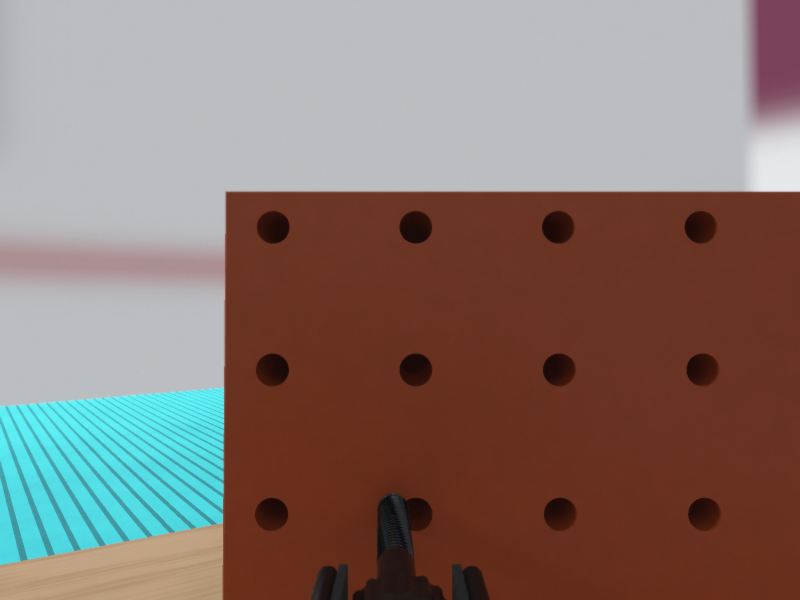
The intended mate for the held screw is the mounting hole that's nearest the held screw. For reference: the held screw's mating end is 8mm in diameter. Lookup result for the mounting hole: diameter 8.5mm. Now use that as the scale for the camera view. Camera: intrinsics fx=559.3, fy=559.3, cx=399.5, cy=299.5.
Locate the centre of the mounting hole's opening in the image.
[416, 514]

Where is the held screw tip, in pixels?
[392, 507]

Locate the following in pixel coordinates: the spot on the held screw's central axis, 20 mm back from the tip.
[394, 546]

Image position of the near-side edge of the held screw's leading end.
[392, 493]

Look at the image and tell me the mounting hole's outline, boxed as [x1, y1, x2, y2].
[399, 497, 432, 531]

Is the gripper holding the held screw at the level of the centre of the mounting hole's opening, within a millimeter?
Yes

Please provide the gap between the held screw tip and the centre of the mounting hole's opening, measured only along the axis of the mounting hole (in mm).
0.5

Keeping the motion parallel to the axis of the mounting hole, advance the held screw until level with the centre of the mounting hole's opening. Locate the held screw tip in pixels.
[392, 507]

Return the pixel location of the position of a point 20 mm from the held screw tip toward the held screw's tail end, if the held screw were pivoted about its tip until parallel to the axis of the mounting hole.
[391, 539]

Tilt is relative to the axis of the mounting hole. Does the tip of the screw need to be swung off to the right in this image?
Yes.

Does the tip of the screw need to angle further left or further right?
Further right

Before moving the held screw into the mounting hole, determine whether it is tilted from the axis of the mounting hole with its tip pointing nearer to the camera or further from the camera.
Nearer

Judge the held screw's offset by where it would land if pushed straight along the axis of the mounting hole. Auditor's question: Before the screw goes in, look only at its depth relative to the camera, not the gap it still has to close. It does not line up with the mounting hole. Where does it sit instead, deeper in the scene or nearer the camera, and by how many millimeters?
Nearer the camera, 2.0 mm

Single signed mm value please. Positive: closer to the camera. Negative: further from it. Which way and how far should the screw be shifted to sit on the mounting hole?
-2.0

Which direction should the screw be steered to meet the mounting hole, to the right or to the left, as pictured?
It should be steered to the right.
